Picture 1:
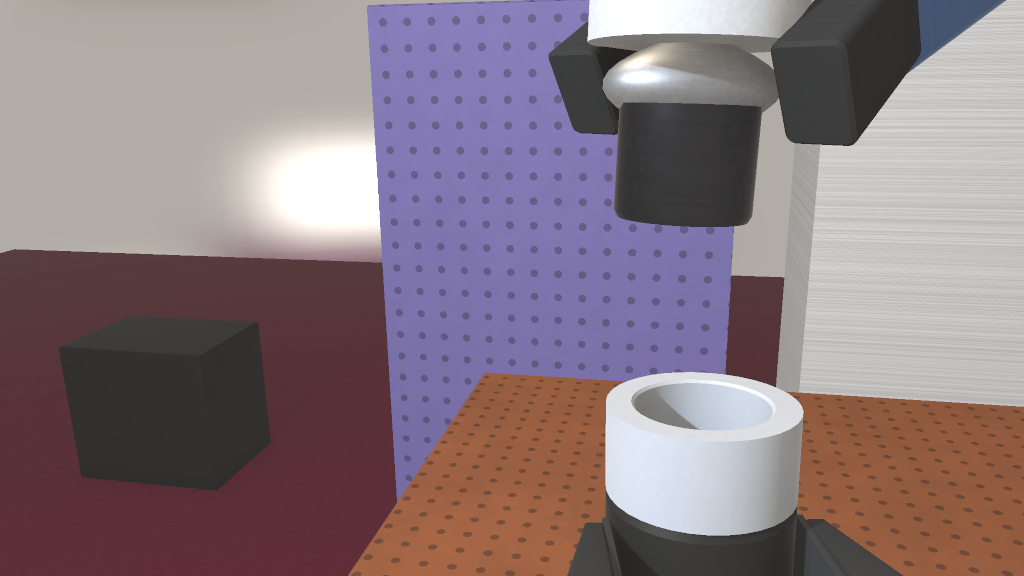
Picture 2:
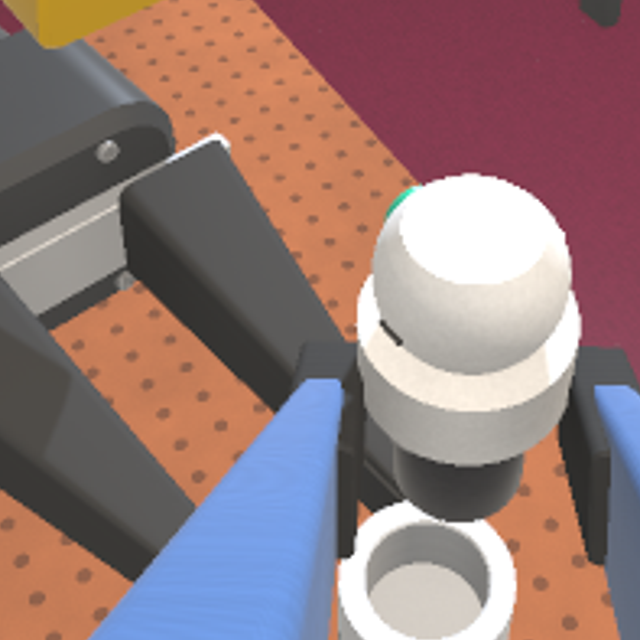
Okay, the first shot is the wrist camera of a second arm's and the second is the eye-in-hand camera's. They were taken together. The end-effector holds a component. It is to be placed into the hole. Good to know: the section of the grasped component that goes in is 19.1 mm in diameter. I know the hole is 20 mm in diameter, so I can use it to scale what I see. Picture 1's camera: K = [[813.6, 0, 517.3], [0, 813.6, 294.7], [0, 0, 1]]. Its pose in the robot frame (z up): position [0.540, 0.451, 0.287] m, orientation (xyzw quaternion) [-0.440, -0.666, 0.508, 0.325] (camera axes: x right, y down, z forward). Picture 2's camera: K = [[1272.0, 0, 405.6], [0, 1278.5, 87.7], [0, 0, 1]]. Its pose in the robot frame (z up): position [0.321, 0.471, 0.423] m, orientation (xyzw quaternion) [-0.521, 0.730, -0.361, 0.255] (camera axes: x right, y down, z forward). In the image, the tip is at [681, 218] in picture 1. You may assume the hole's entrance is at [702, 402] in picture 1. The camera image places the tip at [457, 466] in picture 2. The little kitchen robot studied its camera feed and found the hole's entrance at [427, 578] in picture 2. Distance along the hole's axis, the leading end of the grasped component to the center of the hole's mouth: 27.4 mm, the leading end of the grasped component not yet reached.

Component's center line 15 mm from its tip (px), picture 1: [689, 109]
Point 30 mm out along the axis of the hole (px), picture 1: [709, 200]
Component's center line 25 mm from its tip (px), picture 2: [464, 363]
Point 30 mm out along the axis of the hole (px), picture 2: [437, 467]
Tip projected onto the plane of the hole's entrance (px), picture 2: [446, 566]
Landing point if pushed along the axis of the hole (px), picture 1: [676, 401]
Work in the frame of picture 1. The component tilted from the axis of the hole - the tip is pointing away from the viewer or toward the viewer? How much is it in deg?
Toward, 1°
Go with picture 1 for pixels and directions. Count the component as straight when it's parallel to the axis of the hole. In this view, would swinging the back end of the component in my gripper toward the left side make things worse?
No
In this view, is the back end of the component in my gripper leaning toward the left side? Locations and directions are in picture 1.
No
